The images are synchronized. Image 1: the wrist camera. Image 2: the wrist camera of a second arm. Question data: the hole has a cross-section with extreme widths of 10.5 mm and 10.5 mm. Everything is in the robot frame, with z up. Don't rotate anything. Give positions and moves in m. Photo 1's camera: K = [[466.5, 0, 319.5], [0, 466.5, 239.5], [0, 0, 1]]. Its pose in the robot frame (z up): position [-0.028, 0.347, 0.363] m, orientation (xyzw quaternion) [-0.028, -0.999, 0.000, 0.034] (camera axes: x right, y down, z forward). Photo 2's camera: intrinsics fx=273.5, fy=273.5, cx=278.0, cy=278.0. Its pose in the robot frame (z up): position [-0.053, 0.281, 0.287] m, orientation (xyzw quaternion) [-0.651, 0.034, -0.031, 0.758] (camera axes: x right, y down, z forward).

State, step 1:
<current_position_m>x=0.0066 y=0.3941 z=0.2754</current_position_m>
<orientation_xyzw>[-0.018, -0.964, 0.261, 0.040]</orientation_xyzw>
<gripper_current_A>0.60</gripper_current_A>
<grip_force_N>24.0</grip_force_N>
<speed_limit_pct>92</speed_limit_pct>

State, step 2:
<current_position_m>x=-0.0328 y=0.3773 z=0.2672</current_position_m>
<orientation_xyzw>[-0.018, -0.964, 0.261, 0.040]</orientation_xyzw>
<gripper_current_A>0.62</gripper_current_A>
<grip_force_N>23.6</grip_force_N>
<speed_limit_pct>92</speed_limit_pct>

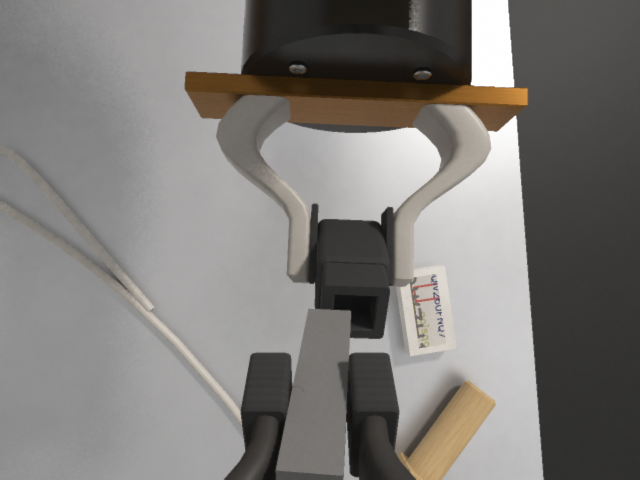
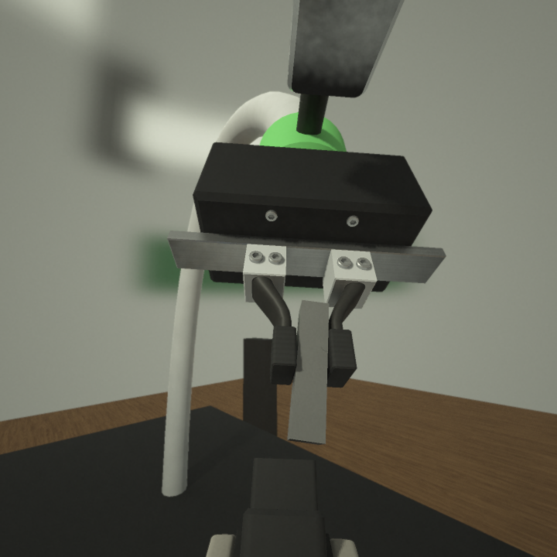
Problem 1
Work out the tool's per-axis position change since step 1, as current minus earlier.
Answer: x=-0.0394 y=-0.0168 z=-0.0082
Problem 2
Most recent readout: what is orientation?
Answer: [-0.018, -0.964, 0.261, 0.040]
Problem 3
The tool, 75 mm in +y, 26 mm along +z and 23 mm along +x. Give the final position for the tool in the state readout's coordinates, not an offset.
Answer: x=-0.0098 y=0.4523 z=0.2932
